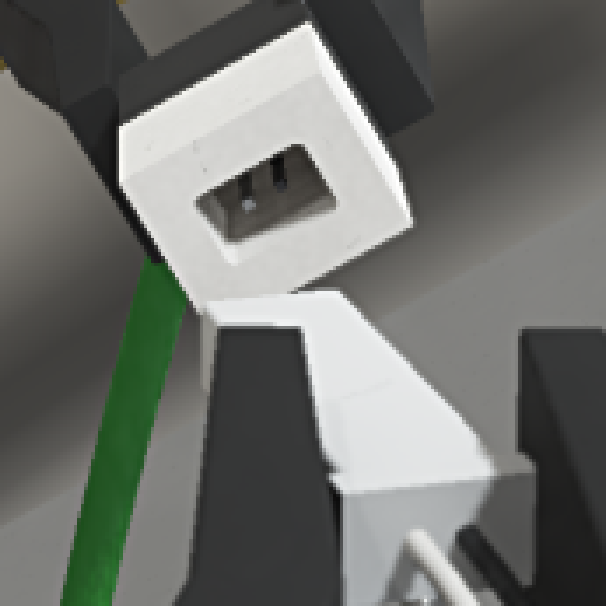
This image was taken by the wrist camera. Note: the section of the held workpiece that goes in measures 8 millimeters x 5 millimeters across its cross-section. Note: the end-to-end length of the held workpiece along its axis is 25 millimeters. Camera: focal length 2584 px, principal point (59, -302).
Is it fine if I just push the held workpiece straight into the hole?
No. Tilt the held workpiece's rear end 15° to the left, pivoting on its tip. Roll it 31° anticlockwise, as seen from its rear end. Move the held workpiece 0.9 mm to the right and 3.1 mm away from the viewer. Then slide it straight in.
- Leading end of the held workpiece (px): (269, 337)
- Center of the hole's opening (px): (265, 203)
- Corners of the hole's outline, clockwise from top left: (190, 200), (300, 139), (341, 207), (231, 267)
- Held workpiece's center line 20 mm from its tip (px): (403, 494)
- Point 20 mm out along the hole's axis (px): (284, 327)
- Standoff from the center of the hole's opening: 28.2 mm
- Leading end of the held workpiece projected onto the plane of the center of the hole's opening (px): (245, 161)
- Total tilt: 15°
